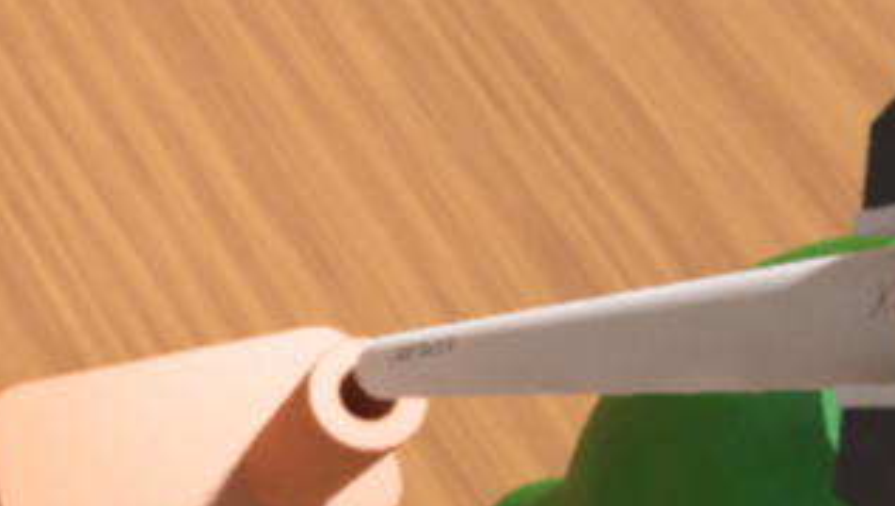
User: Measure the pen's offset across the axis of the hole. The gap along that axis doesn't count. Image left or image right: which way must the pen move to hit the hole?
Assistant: Image right

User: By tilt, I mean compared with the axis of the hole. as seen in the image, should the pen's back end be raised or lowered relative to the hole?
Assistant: it should be raised.
